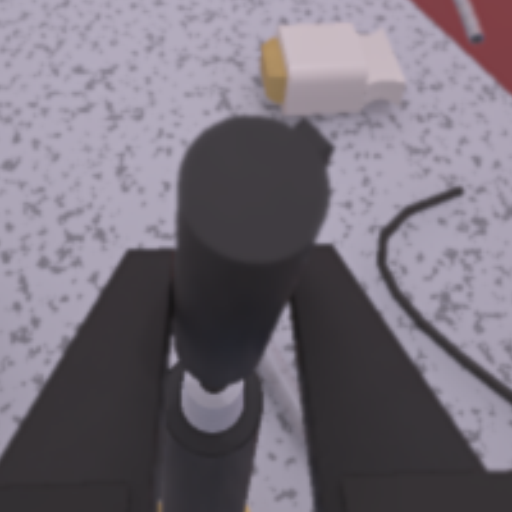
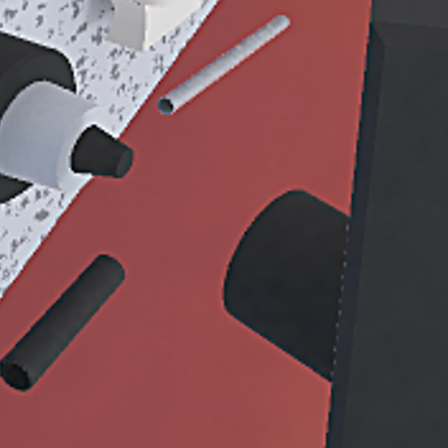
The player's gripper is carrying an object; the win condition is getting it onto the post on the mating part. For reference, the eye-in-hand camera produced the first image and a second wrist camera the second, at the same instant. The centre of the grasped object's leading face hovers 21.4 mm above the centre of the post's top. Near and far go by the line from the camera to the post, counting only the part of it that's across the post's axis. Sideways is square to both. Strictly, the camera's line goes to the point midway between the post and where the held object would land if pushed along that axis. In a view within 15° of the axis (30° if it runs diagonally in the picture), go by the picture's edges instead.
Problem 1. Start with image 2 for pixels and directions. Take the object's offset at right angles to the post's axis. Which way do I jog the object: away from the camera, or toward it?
away
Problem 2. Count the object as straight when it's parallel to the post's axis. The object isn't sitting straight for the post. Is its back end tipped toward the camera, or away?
Toward
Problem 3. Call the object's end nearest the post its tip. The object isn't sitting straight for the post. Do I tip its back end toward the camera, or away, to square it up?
Away
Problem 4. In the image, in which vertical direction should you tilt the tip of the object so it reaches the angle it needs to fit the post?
Down
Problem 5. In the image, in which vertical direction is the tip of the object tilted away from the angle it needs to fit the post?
Up
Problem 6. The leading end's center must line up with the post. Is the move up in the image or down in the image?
up
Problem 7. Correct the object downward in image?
No
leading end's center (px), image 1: (219, 333)
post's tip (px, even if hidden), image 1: (215, 362)
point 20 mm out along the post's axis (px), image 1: (220, 301)
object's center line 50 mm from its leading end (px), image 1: (250, 202)
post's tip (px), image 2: (125, 163)
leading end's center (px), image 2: (268, 251)
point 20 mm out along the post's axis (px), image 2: (279, 219)
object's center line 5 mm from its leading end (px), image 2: (305, 274)
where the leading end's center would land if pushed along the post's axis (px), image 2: (95, 186)
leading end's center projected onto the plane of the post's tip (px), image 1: (214, 397)
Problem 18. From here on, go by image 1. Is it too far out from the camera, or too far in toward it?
Too far in toward the camera, 5.7 mm.
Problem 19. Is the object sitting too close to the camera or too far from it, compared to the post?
Too close
